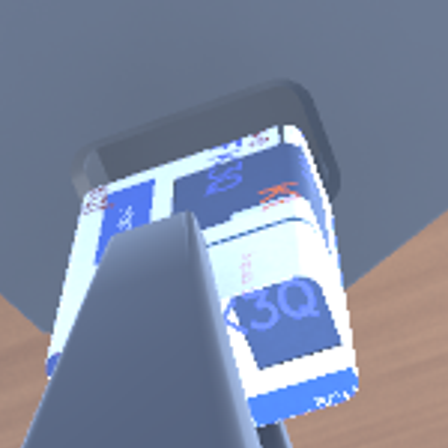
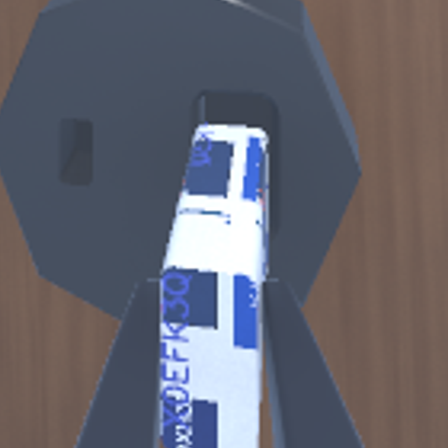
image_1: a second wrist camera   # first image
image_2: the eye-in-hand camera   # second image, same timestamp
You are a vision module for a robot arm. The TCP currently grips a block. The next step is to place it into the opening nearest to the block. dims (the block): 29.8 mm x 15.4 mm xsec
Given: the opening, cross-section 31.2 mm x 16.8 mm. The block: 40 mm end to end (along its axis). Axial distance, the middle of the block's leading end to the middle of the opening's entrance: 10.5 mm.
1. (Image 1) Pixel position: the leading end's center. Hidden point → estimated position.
[207, 209]
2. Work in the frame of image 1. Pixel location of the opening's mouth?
[205, 176]
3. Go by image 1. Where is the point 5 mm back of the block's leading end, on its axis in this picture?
[206, 226]
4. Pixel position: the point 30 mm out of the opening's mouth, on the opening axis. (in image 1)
[201, 282]
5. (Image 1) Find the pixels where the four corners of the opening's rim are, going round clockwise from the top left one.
[75, 160], [293, 84], [334, 193], [122, 263]
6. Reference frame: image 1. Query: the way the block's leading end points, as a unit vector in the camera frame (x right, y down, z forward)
[0.05, -0.39, 0.92]
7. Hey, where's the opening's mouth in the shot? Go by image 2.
[234, 166]
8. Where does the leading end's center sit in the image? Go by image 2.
[230, 195]
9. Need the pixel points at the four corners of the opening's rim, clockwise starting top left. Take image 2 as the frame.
[198, 95], [271, 101], [271, 239], [198, 231]
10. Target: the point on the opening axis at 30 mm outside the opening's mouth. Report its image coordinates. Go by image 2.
[221, 267]
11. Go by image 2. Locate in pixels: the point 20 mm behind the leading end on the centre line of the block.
[221, 267]
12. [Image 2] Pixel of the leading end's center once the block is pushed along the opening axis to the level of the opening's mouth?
[234, 164]
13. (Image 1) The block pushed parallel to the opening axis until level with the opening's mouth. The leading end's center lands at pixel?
[208, 176]
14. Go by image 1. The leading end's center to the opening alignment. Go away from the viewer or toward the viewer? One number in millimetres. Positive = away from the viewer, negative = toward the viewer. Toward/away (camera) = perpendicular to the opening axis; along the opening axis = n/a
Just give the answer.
0.1
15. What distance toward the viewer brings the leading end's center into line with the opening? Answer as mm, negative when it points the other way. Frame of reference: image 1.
-0.1
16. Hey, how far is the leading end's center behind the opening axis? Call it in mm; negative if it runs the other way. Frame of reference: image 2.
-0.4
